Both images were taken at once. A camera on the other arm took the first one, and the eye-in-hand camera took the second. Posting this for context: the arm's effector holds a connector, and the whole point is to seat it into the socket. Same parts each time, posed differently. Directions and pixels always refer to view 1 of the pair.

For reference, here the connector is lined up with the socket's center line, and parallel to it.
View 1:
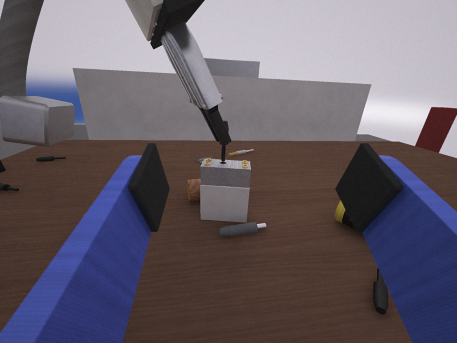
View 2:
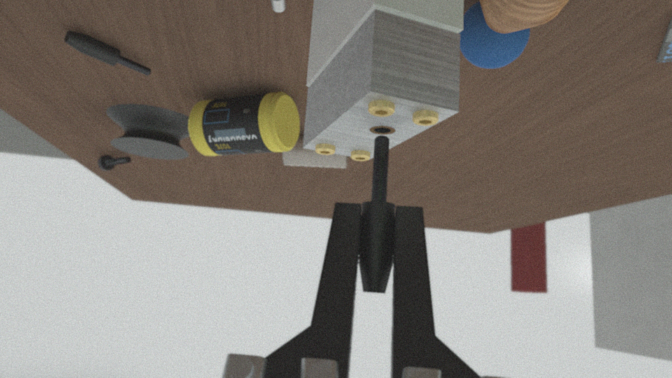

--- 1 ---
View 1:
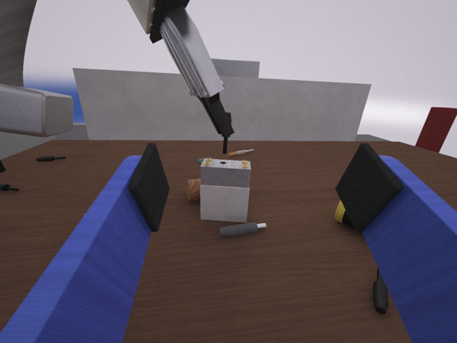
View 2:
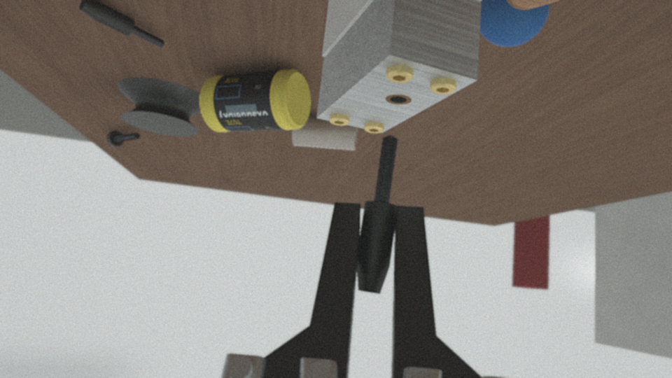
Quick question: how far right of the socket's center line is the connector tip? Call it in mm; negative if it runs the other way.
+1.1
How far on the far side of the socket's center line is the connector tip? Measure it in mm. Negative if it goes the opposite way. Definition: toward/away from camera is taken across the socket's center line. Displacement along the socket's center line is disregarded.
-0.8
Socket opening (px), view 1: x=223, y=162

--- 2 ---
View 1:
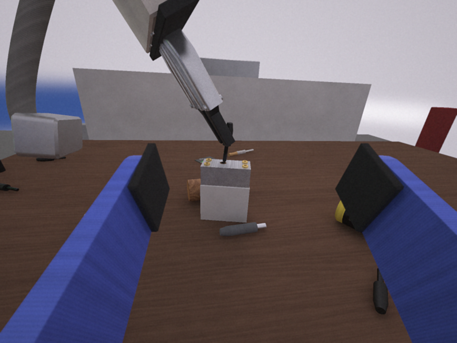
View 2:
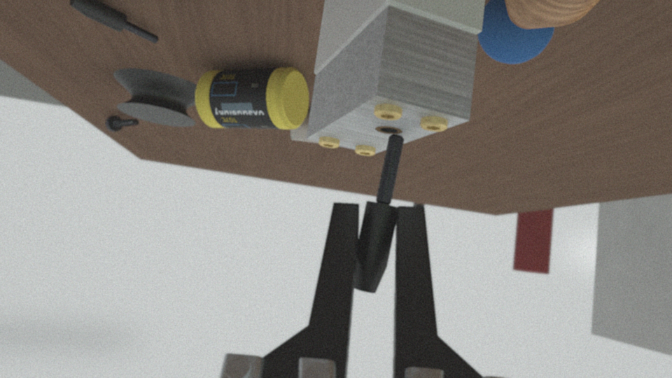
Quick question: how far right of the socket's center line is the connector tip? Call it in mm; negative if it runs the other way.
+1.2
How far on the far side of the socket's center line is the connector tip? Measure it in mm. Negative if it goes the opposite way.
+2.9
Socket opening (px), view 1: x=223, y=162

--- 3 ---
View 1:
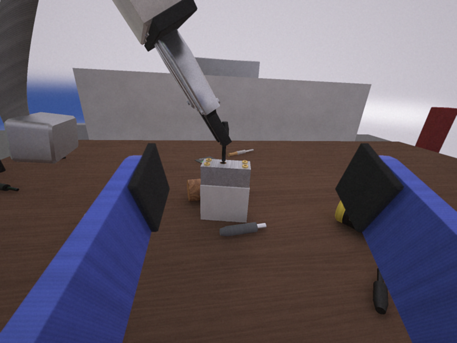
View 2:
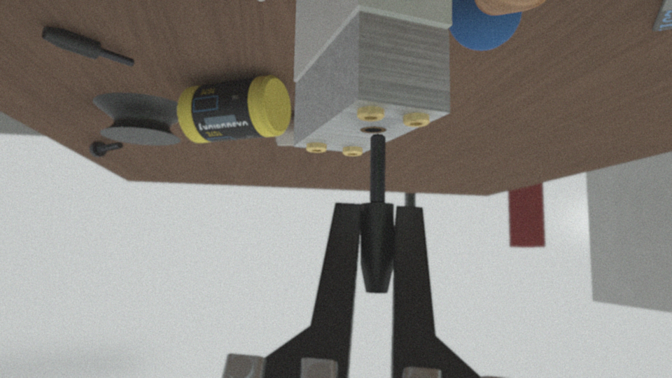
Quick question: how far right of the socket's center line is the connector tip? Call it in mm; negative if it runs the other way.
+0.4
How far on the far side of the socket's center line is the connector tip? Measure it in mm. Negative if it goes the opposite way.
+1.5
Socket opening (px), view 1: x=223, y=162

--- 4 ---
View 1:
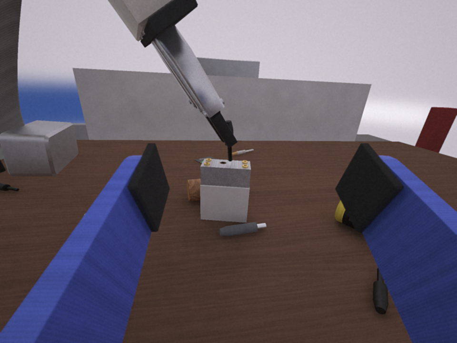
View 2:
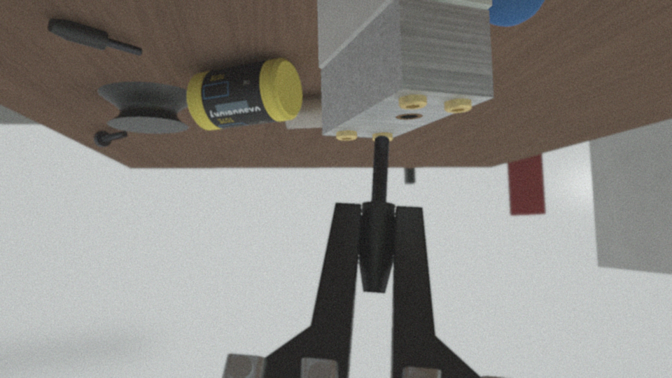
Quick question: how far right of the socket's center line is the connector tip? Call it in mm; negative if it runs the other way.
+7.2
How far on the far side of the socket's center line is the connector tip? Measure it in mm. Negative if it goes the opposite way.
-4.4
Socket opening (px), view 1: x=223, y=162

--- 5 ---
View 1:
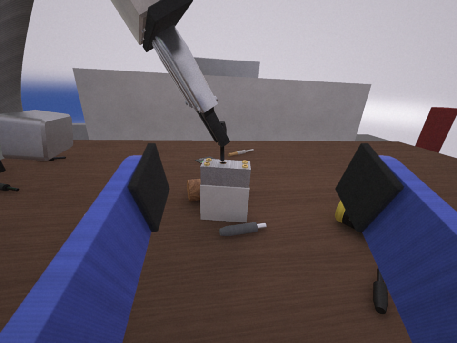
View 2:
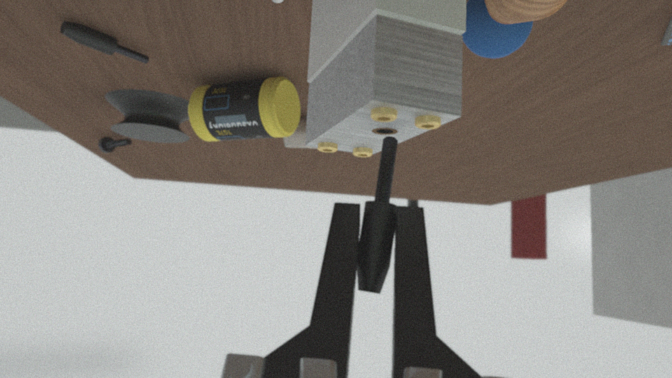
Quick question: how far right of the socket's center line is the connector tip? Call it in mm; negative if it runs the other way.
-0.7
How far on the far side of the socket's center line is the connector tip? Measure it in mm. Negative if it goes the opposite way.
+1.5
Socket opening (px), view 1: x=223, y=162
